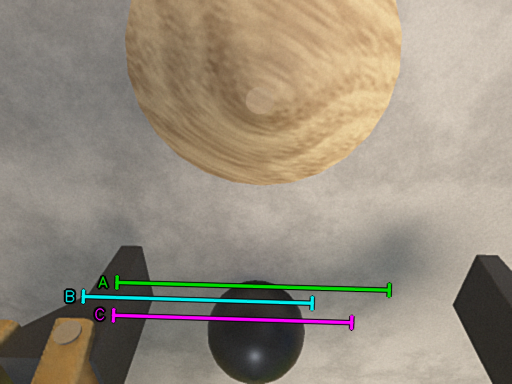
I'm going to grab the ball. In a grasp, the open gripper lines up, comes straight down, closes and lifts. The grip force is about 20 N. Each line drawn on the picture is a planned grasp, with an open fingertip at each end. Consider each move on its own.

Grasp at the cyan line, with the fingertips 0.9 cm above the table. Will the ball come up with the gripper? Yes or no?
Yes

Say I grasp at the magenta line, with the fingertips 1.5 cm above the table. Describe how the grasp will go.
It's held firmly, and lifts cleanly.
